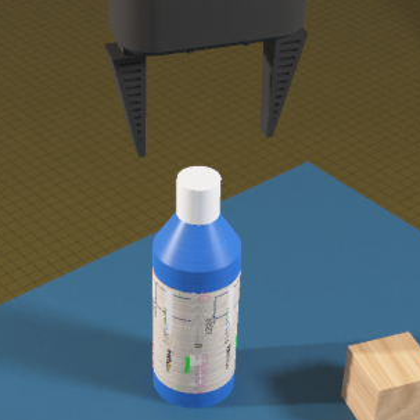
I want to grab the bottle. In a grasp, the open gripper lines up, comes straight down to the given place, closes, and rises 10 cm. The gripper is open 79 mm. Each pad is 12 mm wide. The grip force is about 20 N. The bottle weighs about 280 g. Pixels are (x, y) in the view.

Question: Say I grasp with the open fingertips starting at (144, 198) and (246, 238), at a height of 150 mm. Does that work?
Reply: Yes
